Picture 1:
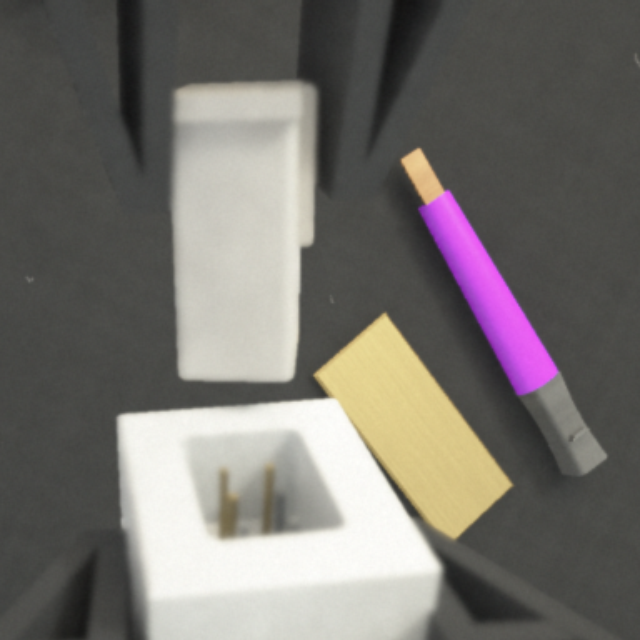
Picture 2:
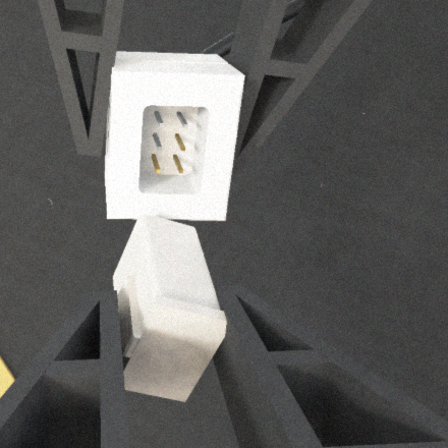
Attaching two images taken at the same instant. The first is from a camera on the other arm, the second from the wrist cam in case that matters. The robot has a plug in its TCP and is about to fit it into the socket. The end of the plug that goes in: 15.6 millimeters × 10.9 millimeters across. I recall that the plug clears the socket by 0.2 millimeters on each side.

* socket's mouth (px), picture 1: (257, 479)
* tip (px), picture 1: (241, 354)
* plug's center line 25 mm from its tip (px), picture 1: (239, 94)
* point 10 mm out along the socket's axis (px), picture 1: (262, 374)
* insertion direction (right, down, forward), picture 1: [0.01, 0.87, 0.50]
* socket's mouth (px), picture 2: (172, 151)
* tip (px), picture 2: (153, 253)
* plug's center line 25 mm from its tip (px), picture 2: (171, 353)
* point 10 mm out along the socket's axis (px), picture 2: (181, 171)
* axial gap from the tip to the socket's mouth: 3 mm
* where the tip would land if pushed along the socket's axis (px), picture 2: (151, 247)
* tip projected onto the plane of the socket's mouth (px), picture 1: (241, 377)
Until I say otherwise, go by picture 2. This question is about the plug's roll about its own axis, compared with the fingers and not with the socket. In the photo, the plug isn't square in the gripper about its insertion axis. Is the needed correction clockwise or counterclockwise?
Counterclockwise
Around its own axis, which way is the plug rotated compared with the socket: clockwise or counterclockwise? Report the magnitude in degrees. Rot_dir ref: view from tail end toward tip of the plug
clockwise, 17°
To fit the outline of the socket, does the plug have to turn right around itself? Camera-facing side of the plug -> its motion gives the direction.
no
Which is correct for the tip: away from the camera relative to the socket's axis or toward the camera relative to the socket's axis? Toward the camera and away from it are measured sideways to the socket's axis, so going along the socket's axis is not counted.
away
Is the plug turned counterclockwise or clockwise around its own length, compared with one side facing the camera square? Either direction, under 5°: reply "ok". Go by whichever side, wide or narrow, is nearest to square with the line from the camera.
clockwise
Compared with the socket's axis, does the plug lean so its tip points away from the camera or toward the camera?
toward
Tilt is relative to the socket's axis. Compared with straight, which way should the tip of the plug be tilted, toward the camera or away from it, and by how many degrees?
Away from the camera, 7°
